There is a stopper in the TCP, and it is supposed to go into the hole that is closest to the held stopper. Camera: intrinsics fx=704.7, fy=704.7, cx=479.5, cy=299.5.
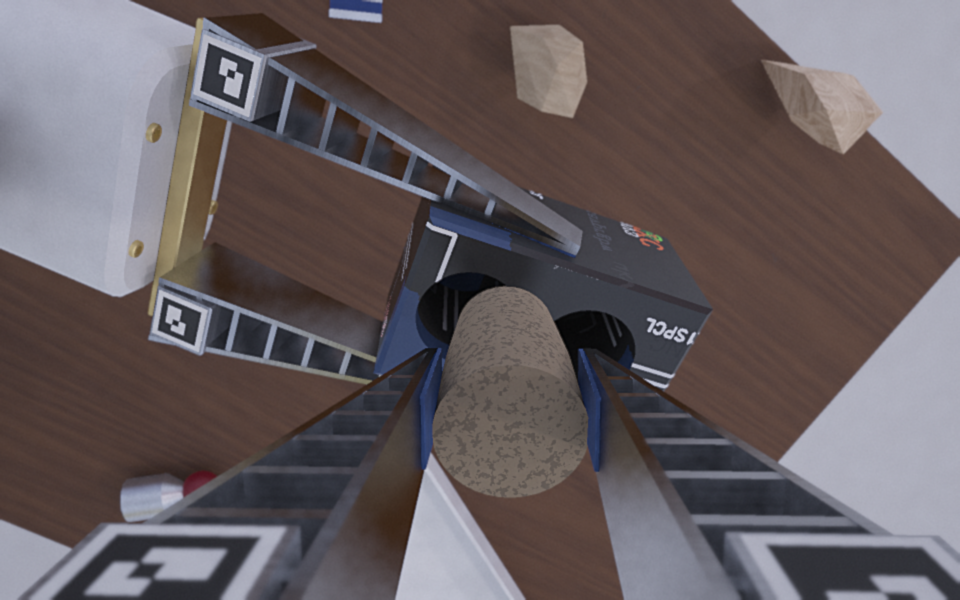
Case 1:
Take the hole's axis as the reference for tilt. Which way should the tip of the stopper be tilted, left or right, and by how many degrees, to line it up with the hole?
Left, 2 degrees
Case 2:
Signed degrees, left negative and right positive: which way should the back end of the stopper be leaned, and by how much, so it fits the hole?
+2°
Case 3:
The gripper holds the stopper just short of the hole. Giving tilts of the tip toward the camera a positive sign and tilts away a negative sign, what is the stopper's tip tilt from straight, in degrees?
-5°
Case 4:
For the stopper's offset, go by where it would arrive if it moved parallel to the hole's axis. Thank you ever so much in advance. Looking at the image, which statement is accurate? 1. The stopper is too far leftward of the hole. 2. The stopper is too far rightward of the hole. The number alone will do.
2
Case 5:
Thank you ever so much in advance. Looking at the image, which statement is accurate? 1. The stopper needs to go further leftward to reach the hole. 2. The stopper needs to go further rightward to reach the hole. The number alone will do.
1
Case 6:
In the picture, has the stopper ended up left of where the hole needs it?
No
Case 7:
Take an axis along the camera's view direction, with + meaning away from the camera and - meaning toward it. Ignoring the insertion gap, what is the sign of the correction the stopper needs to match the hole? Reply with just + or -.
+
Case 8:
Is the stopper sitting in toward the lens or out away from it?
in
